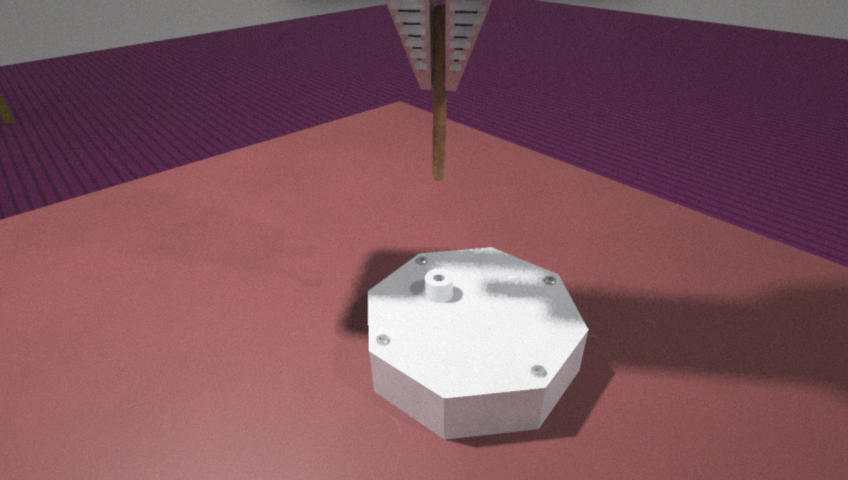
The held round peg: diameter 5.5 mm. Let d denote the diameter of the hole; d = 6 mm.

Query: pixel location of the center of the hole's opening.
(439, 277)
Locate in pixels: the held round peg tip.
(438, 178)
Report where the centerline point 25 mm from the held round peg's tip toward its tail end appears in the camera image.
(439, 123)
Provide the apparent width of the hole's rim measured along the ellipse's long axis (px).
12
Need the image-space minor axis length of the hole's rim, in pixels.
7
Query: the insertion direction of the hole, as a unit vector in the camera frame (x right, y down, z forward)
[0.03, 0.83, 0.56]
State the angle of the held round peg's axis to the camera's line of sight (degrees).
65
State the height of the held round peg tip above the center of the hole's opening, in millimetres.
54.4
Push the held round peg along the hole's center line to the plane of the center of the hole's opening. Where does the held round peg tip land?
(439, 276)
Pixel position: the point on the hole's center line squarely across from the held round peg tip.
(438, 179)
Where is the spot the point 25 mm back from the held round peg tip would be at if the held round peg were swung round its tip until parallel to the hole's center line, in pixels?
(437, 124)
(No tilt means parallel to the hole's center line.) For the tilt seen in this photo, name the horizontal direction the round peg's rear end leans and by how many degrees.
Right, 2°
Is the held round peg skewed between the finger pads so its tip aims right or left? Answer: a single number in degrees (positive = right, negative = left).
0
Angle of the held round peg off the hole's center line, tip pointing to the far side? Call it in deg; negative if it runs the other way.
-2
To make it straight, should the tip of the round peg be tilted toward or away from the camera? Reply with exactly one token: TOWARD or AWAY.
AWAY
